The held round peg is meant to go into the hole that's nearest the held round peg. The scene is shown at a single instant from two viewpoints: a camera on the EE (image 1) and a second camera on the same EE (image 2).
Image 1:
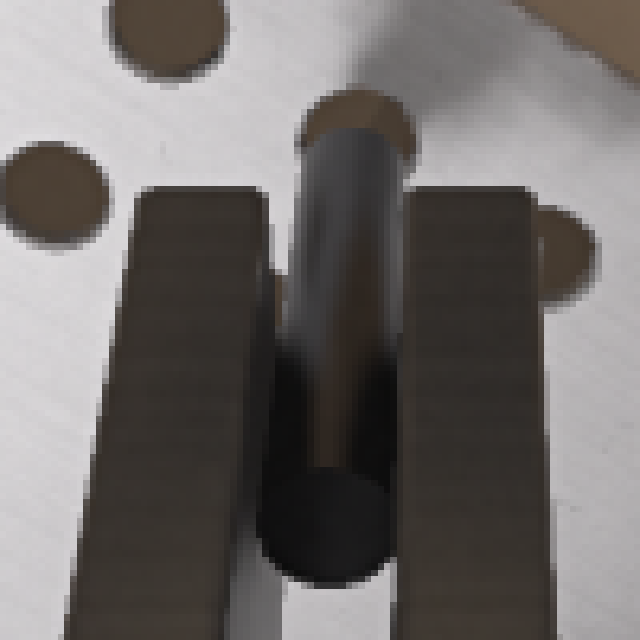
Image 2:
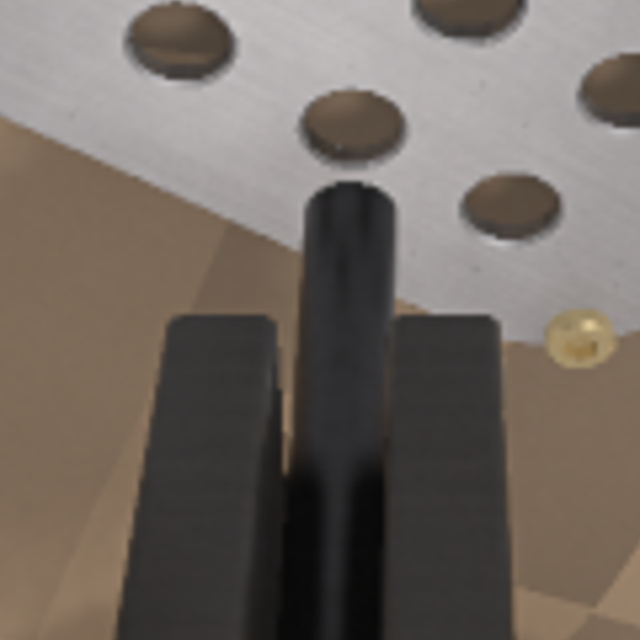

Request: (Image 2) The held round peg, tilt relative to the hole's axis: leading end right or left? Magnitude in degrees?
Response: Right, 0.4 deg
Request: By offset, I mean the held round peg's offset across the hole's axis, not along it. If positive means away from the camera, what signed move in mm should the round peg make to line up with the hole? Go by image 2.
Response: -1 mm
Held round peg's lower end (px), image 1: [352, 176]
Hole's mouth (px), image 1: [358, 145]
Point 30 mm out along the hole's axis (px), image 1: [339, 376]
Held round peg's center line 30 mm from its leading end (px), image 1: [335, 422]
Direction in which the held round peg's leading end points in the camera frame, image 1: [-0.01, -0.49, 0.87]
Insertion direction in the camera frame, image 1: [0.00, -0.51, 0.86]
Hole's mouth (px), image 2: [352, 130]
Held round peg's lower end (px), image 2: [351, 214]
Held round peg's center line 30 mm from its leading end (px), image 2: [335, 567]
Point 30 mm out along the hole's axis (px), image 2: [340, 453]
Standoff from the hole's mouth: 8 mm
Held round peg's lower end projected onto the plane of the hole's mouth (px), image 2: [353, 142]
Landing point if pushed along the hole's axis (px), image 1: [357, 127]
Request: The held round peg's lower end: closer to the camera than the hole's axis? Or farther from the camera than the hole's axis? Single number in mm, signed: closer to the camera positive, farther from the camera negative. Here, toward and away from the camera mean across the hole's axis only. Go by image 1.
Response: 1
